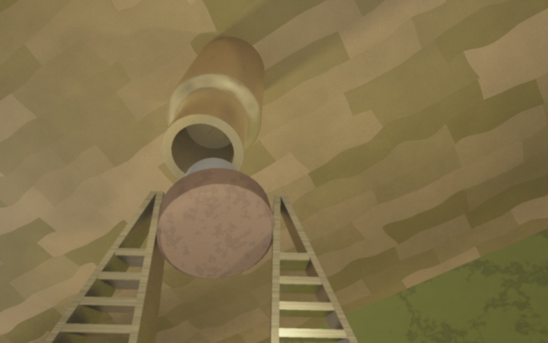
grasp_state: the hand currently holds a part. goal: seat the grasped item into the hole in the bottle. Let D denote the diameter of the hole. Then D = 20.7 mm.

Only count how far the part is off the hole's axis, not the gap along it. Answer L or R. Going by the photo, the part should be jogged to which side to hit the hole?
L
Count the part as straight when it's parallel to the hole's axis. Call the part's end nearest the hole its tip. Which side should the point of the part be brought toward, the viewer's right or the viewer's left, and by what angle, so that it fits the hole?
The viewer's right, 9.7°
